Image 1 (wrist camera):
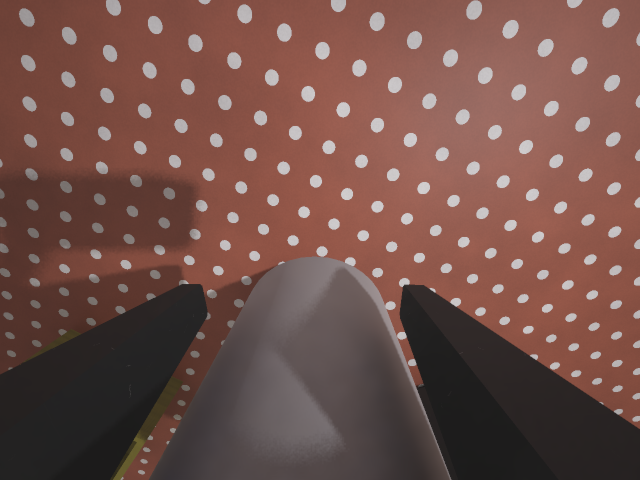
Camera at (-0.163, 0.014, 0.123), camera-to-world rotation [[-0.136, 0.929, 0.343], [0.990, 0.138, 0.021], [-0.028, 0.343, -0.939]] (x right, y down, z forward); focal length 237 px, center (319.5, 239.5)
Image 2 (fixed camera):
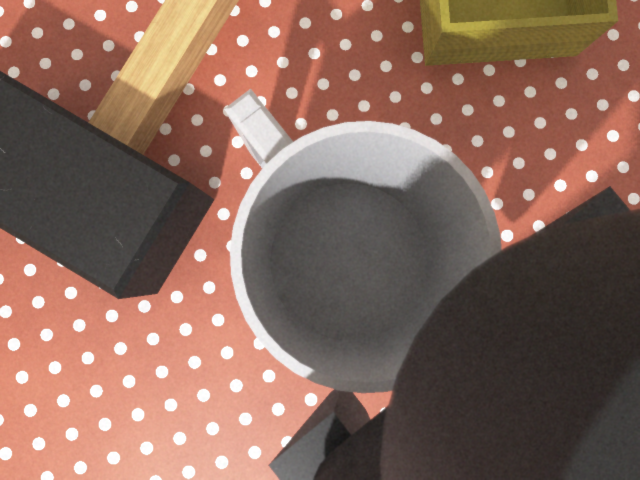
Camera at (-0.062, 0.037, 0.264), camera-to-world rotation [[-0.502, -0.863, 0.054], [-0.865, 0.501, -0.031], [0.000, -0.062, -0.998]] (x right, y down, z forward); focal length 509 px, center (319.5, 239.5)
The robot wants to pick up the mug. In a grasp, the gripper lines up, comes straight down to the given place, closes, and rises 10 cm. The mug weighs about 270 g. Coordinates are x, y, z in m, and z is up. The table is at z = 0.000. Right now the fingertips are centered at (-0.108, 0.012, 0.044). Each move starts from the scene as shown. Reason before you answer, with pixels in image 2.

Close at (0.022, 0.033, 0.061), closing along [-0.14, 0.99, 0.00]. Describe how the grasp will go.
Open fingertips: (148, 145) and (299, 31)
Their height above the table: 0.061 m
Way in: clear.
Between the pads: nothing. They close 0.009 m to the side of it.
Answer: The fingers miss it, and close on air.

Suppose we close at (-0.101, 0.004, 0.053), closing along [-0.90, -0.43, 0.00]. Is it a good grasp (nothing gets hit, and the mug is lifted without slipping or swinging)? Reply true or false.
Open fingertips: (360, 262) and (516, 368)
Their height above the table: 0.053 m
Way in: clear.
The fingers overlap it by 0.048 m from their tips.
Width at the pads: 0.005 m
Once gripped, the pads press on it about 5° from head-on.
Weight: about 270 g
Center of mass: (345, 248), 0.047 m horizontally from the middle of where it's gripped
The pads can hold that.
Answer: true

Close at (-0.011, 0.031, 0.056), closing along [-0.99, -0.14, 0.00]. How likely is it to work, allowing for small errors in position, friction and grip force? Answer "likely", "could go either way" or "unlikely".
Open fingertips: (213, 86) and (328, 230)
Their height above the table: 0.056 m
Way in: clear.
The fingers overlap it by 0.045 m from their tips.
Width at the pads: 0.033 m
Once gripped, the pads press on it about 5° from head-on.
Weight: about 270 g
Center of mass: (345, 248), 0.047 m horizontally from the middle of where it's gripped
The pads can hold that.
Answer: likely

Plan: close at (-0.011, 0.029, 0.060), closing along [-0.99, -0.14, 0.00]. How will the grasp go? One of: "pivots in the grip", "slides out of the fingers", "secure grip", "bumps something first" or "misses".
Open fingertips: (216, 80) and (333, 227)
Their height above the table: 0.060 m
Way in: clear.
The fingers overlap it by 0.041 m from their tips.
Width at the pads: 0.032 m
Once gripped, the pads press on it about 5° from head-on.
Weight: about 270 g
Center of mass: (345, 248), 0.048 m horizontally from the middle of where it's gripped
The pads can hold that.
Answer: secure grip
